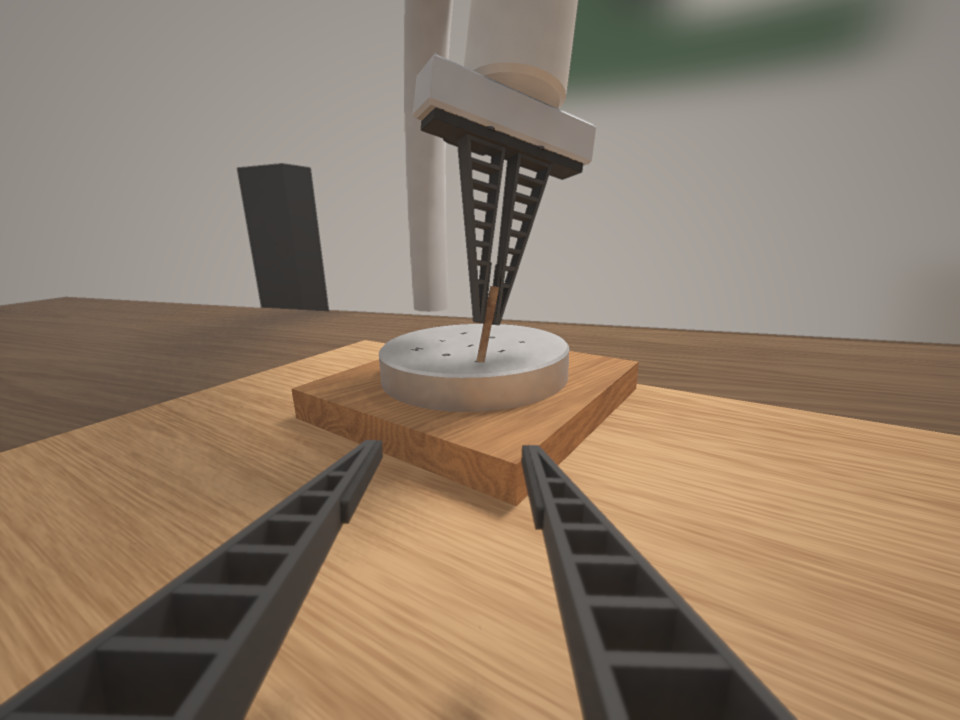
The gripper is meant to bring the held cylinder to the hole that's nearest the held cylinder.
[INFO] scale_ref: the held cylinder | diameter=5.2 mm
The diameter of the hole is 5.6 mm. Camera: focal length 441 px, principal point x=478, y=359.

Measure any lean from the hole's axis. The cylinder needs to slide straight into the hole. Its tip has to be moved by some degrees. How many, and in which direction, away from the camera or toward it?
7 degrees, away from the camera.

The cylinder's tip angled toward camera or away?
toward

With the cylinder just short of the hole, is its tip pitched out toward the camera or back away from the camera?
Out toward the camera

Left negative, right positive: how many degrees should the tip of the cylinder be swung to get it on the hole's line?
12°

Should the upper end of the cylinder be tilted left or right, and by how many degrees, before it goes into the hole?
Left, 12 degrees

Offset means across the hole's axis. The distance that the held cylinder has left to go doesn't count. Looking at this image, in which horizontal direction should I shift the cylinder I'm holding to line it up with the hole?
To the left.

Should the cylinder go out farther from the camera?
Yes

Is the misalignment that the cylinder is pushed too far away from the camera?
No
